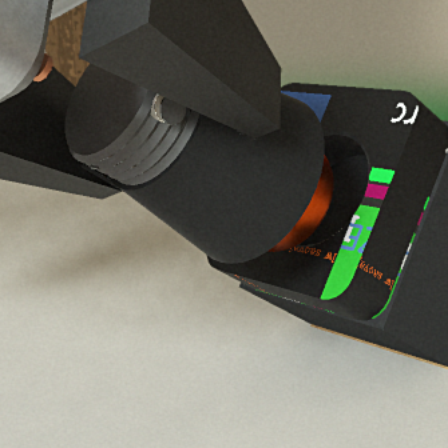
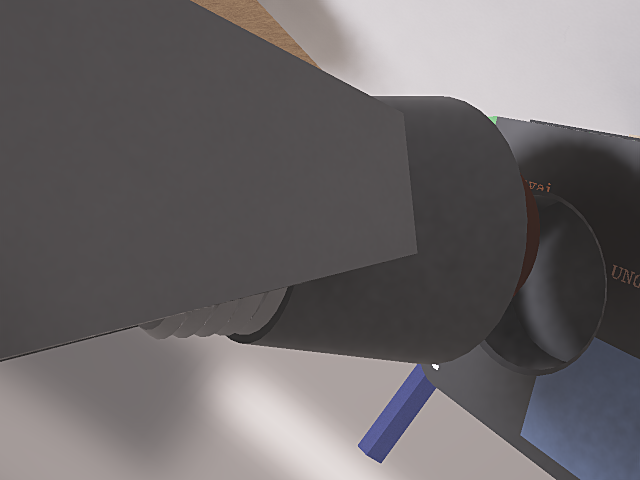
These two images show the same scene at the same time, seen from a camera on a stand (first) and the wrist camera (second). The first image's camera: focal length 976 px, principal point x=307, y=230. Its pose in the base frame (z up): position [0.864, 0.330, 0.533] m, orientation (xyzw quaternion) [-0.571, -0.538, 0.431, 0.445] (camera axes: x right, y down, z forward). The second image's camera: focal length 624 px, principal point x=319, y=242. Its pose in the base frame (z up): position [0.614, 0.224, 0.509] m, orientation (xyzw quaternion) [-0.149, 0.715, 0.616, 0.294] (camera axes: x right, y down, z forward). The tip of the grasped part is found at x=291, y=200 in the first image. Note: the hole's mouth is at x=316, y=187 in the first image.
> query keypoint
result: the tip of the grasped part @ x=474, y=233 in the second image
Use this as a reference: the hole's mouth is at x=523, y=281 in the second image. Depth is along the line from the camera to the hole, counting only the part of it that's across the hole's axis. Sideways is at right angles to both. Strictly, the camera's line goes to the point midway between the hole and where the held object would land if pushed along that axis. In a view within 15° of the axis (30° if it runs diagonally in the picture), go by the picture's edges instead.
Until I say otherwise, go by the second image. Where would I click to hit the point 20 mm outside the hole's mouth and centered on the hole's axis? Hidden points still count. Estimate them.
x=442, y=283
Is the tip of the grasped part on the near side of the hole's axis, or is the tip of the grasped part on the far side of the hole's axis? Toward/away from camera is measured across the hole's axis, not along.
Far side
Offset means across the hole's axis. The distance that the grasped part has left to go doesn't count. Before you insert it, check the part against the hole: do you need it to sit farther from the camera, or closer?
Closer
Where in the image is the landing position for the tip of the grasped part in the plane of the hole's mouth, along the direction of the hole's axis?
x=516, y=234
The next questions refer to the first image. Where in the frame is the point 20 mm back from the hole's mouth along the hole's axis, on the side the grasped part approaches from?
x=269, y=155
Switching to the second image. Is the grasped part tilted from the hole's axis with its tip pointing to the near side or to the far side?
Far side
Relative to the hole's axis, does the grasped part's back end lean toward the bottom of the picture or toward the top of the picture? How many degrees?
Up, 1 degree
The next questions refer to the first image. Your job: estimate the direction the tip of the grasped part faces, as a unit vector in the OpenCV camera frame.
[0.64, 0.36, 0.67]
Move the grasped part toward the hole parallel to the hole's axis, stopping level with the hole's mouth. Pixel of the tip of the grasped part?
x=316, y=216
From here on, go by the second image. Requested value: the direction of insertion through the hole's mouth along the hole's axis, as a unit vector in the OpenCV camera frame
[0.86, 0.02, 0.51]
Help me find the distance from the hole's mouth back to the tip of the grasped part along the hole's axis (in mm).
10.8 mm
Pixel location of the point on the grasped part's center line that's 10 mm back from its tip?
x=434, y=231
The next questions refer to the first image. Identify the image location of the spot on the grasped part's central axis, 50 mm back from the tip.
x=143, y=114
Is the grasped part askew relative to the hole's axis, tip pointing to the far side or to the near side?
Near side
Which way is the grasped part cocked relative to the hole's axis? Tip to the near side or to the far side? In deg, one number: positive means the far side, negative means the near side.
-2
